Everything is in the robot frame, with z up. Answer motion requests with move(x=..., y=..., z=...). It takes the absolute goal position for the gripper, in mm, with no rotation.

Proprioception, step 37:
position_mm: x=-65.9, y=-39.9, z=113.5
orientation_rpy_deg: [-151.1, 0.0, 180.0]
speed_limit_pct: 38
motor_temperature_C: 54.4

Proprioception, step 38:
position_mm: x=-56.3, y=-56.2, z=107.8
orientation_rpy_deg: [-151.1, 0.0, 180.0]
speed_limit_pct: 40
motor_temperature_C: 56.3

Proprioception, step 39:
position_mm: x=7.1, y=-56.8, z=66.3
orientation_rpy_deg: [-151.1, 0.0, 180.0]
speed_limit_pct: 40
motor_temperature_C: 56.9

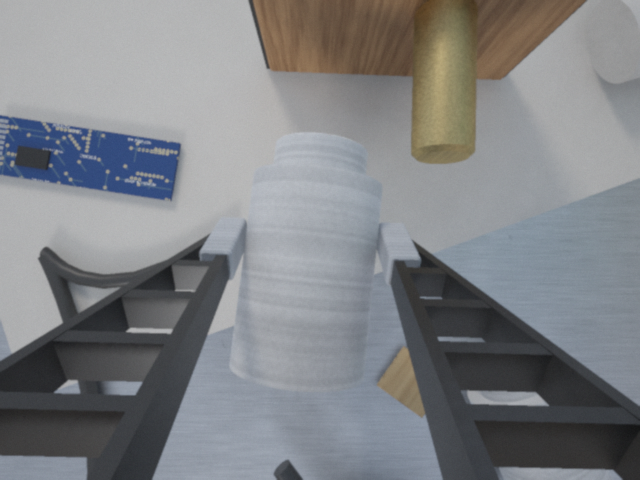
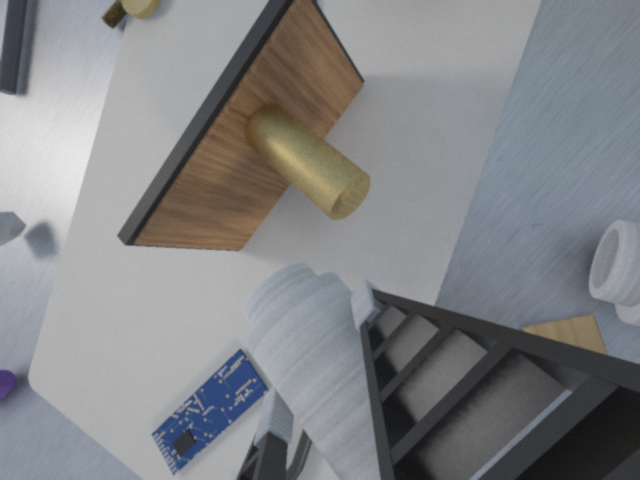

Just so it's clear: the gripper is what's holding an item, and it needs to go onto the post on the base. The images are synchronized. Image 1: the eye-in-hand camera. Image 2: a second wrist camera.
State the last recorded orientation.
[-151.1, 0.0, 180.0]
